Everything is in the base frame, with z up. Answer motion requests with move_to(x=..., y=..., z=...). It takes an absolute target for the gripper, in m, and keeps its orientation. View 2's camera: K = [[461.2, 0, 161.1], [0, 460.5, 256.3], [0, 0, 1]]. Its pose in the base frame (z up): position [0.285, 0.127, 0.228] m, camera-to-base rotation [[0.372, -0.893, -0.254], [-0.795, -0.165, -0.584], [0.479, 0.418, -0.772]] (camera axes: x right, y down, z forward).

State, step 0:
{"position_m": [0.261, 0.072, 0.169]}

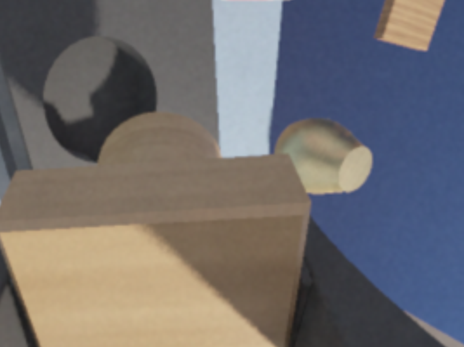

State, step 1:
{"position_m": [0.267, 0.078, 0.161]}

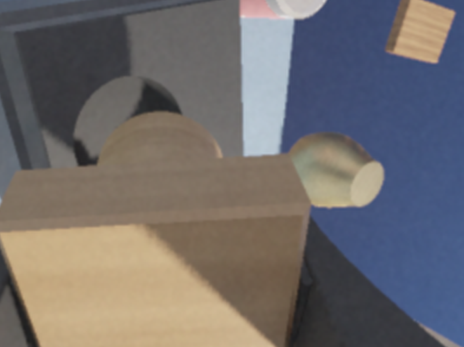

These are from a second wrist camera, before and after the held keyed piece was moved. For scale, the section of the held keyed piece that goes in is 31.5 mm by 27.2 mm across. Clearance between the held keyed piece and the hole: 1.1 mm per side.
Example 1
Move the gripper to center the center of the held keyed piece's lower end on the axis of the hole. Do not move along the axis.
move_to(x=0.270, y=0.079, z=0.161)
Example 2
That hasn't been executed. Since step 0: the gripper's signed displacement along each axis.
[0.006, 0.006, -0.008]
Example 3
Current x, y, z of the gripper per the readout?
[0.267, 0.078, 0.161]
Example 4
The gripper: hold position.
move_to(x=0.267, y=0.078, z=0.161)
